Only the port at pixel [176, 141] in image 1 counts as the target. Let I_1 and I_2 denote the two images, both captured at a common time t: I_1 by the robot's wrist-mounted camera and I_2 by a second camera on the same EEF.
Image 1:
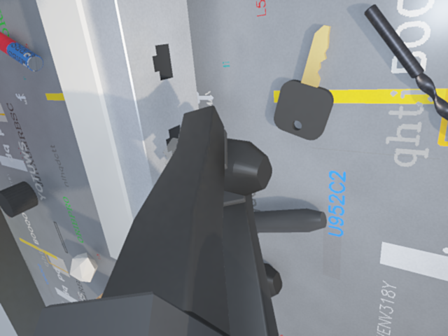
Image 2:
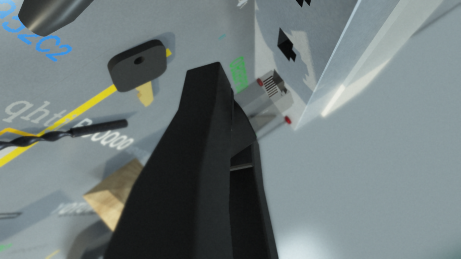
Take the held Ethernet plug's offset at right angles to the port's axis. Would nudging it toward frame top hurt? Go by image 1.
No

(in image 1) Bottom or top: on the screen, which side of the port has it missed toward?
bottom

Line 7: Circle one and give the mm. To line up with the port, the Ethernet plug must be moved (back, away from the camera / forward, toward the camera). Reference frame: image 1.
Back, away from the camera, 10.1 mm

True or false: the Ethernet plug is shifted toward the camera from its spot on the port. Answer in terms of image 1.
True

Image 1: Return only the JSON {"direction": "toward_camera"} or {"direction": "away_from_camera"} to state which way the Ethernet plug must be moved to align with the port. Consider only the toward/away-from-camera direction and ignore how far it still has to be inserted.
{"direction": "away_from_camera"}

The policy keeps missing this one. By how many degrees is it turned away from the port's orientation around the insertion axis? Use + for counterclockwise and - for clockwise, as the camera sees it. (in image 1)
30°
